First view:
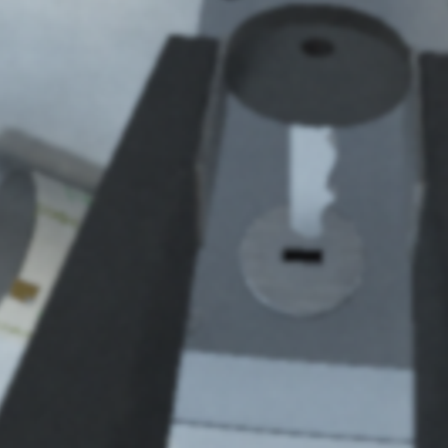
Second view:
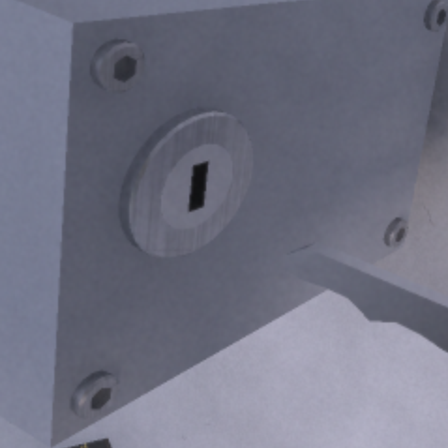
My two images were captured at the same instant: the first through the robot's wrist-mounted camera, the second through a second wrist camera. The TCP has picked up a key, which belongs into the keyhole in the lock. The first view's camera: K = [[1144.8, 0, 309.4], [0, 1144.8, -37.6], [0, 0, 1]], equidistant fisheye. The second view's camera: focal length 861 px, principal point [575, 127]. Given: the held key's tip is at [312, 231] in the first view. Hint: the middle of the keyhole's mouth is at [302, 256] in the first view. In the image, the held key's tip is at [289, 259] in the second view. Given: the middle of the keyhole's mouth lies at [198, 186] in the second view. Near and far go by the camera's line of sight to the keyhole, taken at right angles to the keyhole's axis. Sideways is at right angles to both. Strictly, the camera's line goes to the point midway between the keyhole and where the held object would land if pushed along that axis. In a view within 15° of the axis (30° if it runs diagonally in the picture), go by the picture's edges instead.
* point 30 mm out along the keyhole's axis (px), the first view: [306, 178]
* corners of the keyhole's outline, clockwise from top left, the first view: [282, 246], [324, 250], [322, 265], [281, 261]
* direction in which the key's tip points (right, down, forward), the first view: [-0.01, 0.63, 0.77]
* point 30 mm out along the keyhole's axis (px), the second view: [379, 270]
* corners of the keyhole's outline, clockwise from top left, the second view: [192, 165], [208, 160], [203, 206], [187, 212]
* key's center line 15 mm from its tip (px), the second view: [391, 302]
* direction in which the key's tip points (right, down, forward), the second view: [-0.91, -0.30, 0.29]
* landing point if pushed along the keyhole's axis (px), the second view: [174, 204]
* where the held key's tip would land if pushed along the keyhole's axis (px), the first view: [309, 277]
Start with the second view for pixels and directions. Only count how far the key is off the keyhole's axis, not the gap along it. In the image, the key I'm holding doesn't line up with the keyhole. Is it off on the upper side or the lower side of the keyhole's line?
lower
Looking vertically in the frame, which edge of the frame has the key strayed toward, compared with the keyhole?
The bottom edge
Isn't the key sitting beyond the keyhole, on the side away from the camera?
No
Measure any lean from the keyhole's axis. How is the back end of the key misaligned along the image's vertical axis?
Tilted up
